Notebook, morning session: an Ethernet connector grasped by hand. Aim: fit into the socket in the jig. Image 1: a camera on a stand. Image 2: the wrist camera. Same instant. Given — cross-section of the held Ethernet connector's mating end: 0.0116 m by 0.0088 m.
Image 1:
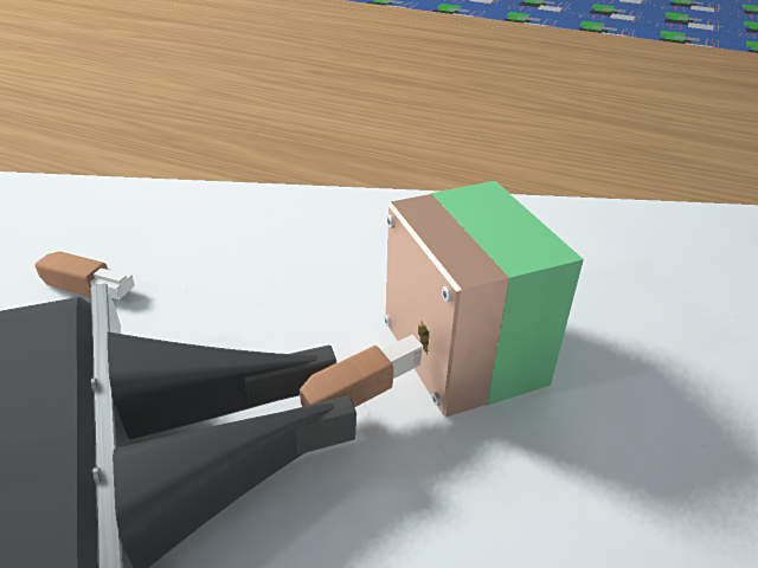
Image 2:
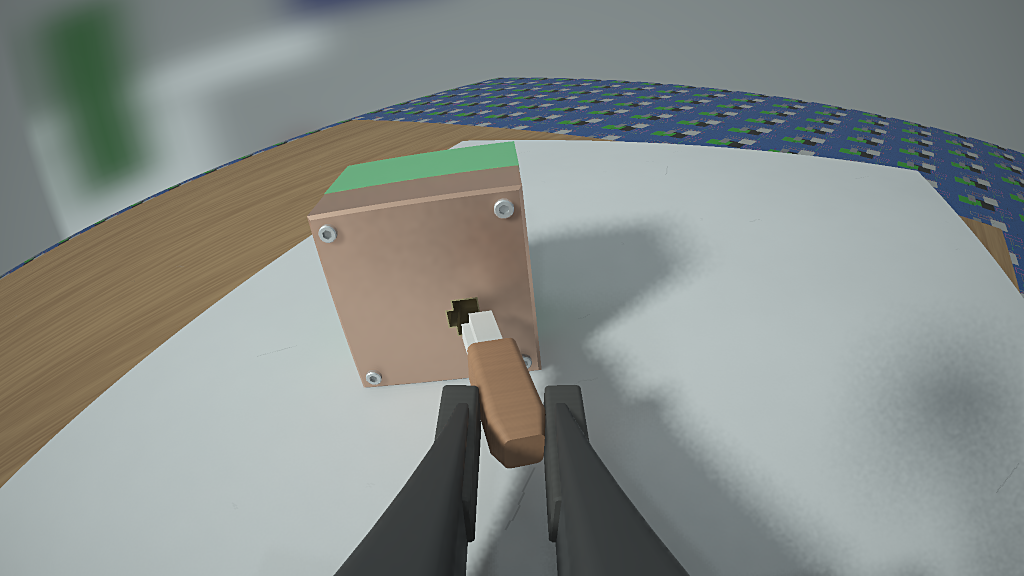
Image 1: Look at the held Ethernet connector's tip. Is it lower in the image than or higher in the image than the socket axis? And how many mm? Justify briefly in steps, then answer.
Tip at [417, 349], socket at [424, 337]
Gap along the axis ≈ 4.9 mm
Pushed straight in, it lands at [428, 346]
Its miss has a component of 9.4 px down in the image
Scale that way ≈ 2.62 px/mm
Offset = 9.4 / 2.62 = 3.6 mm
Answer: lower, 3.6 mm
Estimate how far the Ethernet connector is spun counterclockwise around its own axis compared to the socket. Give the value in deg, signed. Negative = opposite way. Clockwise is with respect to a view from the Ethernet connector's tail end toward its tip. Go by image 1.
-6
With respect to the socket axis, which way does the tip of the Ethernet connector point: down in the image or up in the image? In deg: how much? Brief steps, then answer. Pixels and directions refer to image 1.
Tip at [417, 349]
30 mm back along its center line: [349, 383]
If it were straight, that would be at [342, 370]
The difference has a component of 14.9 px down in the image
At about 2.78 px/mm, that's 14.9 / 2.78 = 5.4 mm
Its tail end leans asin(5.4 / 30) = 10° that way, so its tip points up in the image
Answer: up, 10°
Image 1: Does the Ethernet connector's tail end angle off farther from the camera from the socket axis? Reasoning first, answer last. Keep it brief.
Tip at [417, 349]
30 mm back along its center line: [349, 383]
If it were straight, that would be at [342, 370]
The difference has a component of 1.9 px closer to the camera
At about 0.6 px/mm, that's 1.9 / 0.6 = 3.2 mm
Its tail end leans asin(3.2 / 30) = 6° that way, so its tip points farther from the camera
Answer: no
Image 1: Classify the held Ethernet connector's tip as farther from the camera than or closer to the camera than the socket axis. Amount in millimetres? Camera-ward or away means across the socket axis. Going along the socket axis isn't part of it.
closer, 1.8 mm
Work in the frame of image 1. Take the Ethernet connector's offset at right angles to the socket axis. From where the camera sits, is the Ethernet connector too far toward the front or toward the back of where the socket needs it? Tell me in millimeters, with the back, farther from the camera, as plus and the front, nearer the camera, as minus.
-1.8 mm
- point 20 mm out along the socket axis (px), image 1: [376, 350]
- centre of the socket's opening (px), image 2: [467, 317]
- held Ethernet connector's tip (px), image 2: [480, 328]
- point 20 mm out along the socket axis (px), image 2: [465, 358]
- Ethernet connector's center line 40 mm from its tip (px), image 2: [515, 427]
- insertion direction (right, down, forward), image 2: [-0.04, -0.51, 0.86]
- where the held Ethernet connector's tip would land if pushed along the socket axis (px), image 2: [480, 318]
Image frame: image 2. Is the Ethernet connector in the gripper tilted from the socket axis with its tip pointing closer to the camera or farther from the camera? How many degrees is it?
closer, 1°
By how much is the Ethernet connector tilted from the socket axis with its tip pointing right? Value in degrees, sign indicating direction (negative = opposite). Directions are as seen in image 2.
-12
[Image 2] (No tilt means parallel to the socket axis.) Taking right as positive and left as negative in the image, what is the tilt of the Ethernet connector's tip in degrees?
-12°
